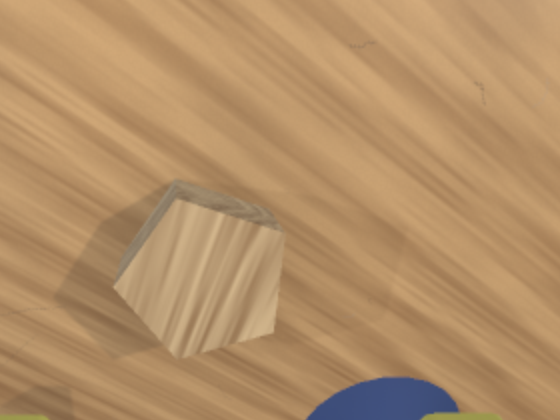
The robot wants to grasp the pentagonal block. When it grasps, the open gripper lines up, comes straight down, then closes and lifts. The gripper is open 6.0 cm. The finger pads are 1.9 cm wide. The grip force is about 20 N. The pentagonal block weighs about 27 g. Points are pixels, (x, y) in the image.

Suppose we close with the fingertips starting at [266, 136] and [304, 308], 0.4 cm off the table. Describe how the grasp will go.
A finger catches its edge, and pushes it aside.
